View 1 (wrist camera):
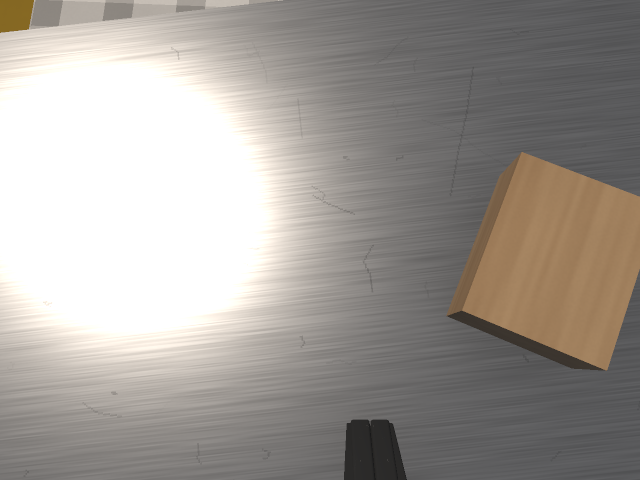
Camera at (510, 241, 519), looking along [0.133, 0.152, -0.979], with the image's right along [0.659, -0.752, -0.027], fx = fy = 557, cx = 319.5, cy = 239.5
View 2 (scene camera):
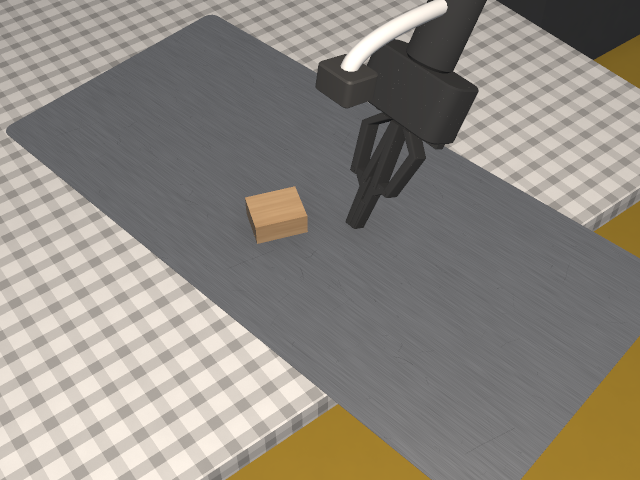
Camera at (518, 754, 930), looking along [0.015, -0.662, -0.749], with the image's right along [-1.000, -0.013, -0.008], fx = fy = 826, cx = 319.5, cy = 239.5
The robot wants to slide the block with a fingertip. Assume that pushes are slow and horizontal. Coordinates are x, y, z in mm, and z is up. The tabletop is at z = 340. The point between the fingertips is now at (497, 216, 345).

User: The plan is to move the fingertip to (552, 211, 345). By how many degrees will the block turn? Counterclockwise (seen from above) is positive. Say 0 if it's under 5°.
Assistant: 0

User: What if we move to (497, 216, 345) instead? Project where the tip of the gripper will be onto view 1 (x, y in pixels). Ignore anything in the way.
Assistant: (370, 441)

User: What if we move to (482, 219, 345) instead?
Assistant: (331, 476)
